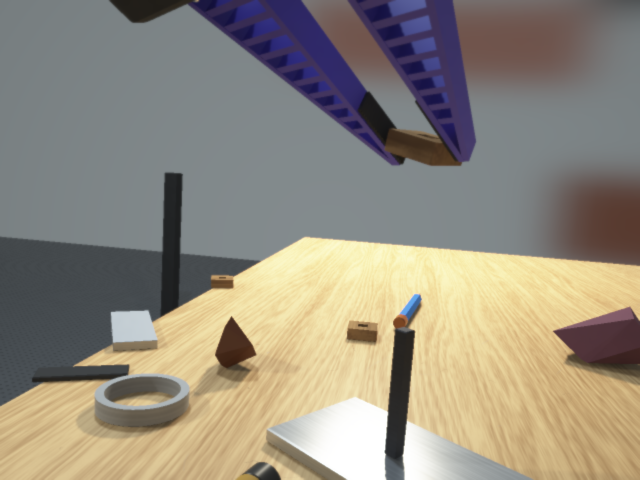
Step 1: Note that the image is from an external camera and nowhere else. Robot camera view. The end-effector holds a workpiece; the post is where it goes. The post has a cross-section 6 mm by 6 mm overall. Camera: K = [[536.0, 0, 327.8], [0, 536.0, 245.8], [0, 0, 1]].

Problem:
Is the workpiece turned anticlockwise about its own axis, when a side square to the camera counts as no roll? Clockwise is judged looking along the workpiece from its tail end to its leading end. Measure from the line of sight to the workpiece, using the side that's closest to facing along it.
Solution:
No

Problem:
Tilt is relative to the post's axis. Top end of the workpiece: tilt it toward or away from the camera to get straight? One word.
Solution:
away

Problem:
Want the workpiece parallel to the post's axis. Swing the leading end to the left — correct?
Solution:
No
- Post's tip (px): x=405, y=329
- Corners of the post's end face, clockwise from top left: x=396, y=328, x=404, y=326, x=413, y=330, x=406, y=331
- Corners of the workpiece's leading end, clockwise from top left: x=383, y=150, x=416, y=151, x=462, y=166, x=430, y=166
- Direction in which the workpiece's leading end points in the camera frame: [-0.20, 0.93, 0.32]
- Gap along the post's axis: 69.8 mm
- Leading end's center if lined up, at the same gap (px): x=420, y=158
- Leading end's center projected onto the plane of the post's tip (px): x=407, y=329
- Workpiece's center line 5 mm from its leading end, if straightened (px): x=424, y=145
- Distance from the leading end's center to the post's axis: 0.9 mm
